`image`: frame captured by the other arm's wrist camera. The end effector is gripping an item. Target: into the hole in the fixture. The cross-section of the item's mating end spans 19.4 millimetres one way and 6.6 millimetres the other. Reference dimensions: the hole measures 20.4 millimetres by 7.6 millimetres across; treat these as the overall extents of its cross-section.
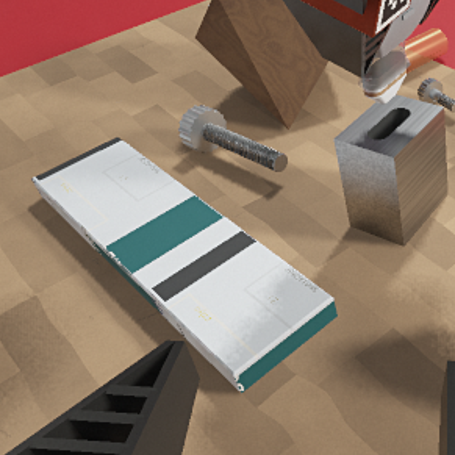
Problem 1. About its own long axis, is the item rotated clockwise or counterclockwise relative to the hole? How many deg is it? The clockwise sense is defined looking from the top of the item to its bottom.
0°
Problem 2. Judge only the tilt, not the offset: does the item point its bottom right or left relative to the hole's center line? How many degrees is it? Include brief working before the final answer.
Bottom at (387, 98)
10 mm back along its center line: (384, 70)
If it were straight, that would be at (384, 70)
The difference has a component of 0.0 px left
At about 3.18 px/mm, that's 0.0 / 3.18 = 0.0 mm
Its top leans asin(0.0 / 10) = 0° that way
Answer: 0°
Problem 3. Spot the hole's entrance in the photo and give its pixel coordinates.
(389, 123)
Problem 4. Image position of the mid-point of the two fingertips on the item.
(376, 38)
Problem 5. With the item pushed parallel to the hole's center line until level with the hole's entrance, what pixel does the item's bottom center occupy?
(390, 123)
